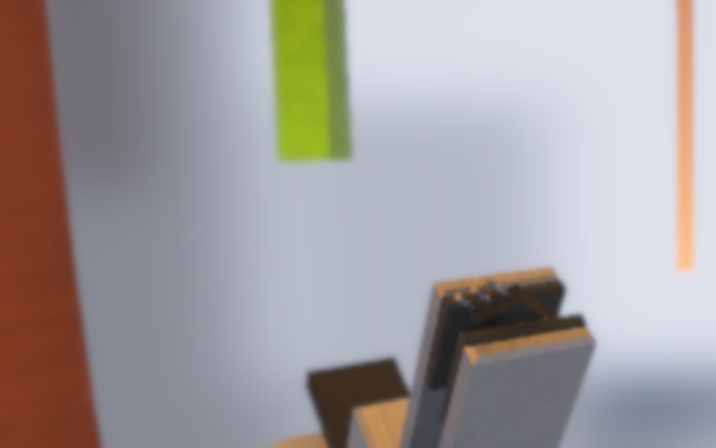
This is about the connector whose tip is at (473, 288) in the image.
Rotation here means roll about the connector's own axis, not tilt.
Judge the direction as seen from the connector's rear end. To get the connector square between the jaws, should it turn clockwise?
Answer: Yes
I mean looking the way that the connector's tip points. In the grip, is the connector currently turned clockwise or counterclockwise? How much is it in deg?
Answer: 12° counterclockwise
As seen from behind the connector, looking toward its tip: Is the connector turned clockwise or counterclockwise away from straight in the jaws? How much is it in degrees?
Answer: 12° counterclockwise
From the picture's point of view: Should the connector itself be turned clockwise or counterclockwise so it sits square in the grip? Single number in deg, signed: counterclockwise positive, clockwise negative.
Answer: +12
